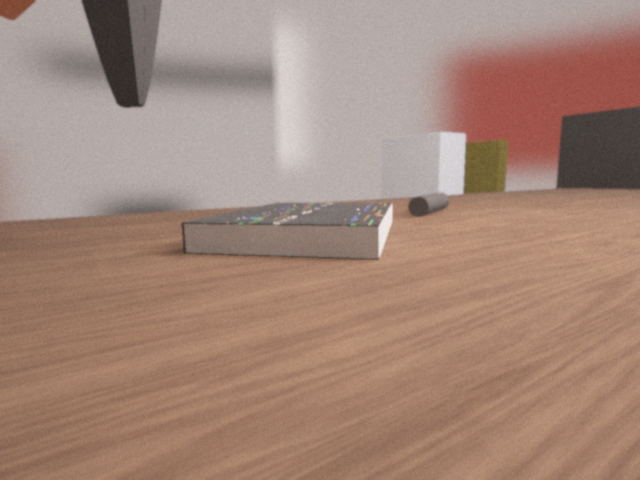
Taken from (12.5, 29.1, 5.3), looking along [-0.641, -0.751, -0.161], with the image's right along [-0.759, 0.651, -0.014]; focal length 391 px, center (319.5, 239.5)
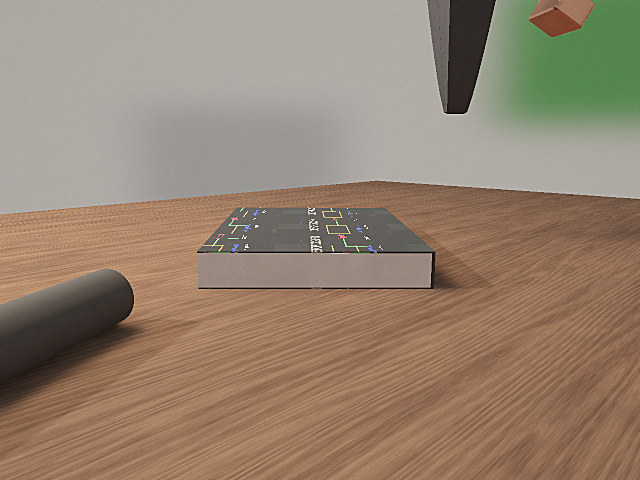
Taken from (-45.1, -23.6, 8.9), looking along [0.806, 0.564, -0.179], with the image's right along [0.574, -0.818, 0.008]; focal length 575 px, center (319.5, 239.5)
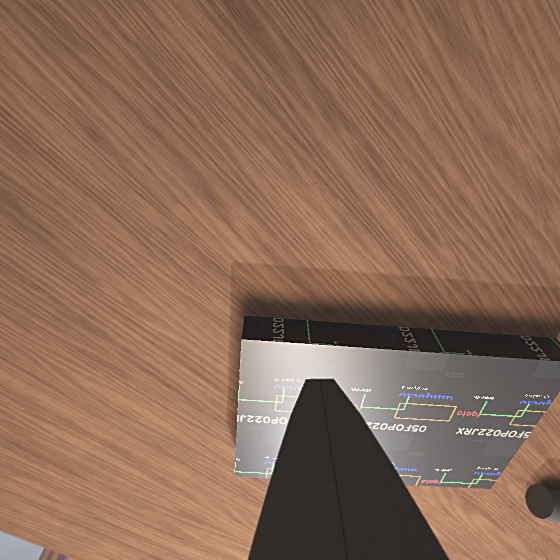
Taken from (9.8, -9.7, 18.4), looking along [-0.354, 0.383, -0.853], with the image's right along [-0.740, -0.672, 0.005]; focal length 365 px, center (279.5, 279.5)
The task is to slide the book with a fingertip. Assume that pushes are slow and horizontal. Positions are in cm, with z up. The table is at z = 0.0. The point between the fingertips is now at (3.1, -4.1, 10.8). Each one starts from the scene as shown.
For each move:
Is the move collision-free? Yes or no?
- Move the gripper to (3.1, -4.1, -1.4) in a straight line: No
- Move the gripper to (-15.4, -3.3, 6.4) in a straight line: Yes
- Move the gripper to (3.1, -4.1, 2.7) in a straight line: Yes
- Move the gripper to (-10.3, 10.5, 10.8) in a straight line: Yes
